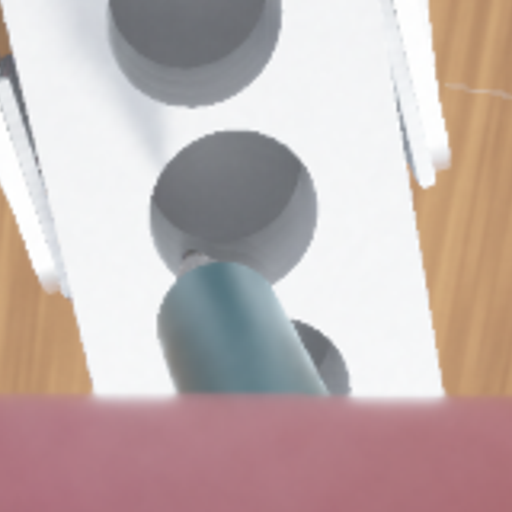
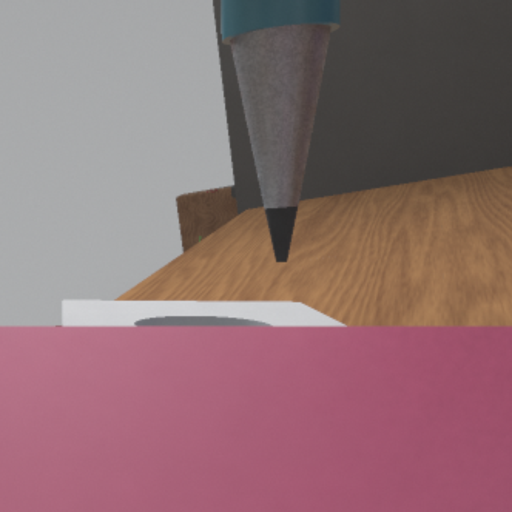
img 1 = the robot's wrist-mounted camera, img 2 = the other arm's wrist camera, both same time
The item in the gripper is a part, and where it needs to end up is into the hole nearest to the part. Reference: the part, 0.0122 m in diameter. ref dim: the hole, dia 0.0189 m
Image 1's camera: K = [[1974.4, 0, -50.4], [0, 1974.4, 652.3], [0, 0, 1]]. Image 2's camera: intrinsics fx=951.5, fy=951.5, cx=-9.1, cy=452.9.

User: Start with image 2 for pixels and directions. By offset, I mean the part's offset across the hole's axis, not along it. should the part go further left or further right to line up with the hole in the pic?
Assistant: further left
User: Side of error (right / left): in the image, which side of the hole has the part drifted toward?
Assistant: Right
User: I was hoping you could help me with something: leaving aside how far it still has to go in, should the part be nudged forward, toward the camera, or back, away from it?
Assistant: forward
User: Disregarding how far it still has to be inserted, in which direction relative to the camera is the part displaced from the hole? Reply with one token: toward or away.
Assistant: away
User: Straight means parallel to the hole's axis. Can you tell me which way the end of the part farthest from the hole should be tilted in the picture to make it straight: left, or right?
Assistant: Right
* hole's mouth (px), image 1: (232,214)
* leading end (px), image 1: (189,254)
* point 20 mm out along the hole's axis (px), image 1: (242,262)
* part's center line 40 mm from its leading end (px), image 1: (241,376)
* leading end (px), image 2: (281,261)
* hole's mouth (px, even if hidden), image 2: (229,351)
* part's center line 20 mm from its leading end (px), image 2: (280,75)
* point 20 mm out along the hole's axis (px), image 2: (241,172)
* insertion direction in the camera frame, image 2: [0.00, 0.96, 0.27]
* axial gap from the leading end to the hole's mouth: 10.2 mm
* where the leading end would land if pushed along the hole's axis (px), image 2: (274,350)
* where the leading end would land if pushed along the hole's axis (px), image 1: (187,230)
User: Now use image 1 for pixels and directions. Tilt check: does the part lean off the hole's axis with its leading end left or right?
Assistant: left
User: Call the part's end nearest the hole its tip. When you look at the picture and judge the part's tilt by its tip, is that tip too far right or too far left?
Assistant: The tip is too far left.
